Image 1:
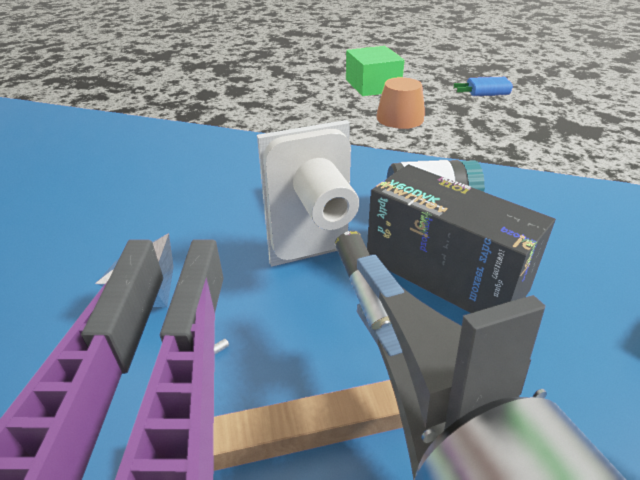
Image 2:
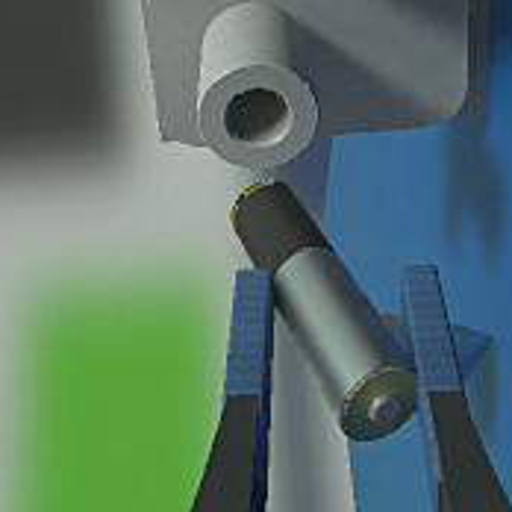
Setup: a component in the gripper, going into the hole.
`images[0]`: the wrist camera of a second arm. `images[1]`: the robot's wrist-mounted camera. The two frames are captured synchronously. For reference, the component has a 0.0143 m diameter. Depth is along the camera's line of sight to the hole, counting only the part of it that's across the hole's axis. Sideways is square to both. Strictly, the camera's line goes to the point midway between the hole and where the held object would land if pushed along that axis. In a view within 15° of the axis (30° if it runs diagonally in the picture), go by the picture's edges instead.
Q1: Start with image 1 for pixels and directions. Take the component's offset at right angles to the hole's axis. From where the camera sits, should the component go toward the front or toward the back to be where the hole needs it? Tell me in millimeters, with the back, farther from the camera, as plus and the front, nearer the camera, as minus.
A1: +2.3 mm

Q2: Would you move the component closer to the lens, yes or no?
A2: No

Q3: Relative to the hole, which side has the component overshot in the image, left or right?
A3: Left

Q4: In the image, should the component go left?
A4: No

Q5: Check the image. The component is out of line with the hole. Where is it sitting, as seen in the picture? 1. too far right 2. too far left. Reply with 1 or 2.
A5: 2

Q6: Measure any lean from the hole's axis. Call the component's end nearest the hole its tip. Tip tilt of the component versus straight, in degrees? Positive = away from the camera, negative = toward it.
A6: -17°
